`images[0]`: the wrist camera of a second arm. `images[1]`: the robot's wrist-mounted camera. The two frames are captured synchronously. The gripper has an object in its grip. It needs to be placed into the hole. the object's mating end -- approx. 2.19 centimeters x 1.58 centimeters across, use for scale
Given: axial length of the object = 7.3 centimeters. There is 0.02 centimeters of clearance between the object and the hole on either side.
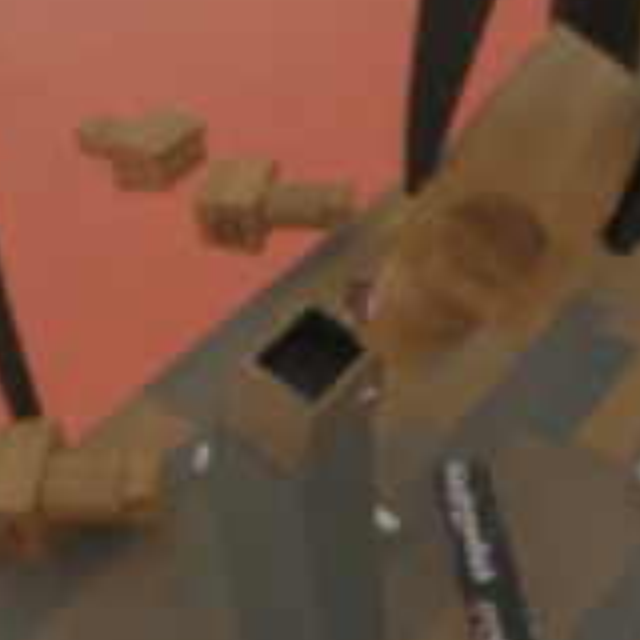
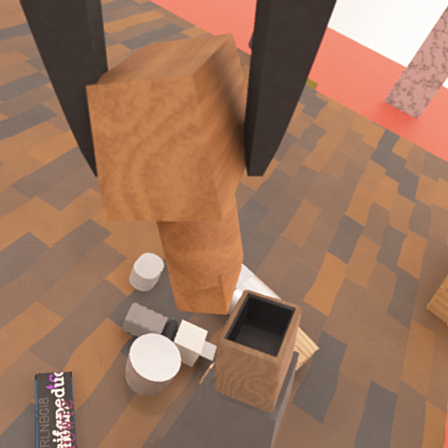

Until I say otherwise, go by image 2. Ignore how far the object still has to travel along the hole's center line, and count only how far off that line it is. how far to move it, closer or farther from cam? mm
farther, 3 mm

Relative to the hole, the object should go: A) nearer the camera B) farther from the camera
B

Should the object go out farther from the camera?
Yes

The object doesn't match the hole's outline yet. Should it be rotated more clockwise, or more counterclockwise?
It should be rotated more clockwise.

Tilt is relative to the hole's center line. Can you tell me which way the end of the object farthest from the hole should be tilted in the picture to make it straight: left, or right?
Right

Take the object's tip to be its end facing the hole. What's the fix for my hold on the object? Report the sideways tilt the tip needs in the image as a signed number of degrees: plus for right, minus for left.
-11°

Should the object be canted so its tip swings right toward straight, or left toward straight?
Left

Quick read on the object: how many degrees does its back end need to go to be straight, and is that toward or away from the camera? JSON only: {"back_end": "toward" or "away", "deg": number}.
{"back_end": "toward", "deg": 2}

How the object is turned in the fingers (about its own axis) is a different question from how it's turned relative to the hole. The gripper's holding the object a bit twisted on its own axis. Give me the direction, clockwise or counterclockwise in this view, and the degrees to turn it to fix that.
Counterclockwise, 18°

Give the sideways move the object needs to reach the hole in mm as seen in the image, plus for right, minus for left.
+17 mm
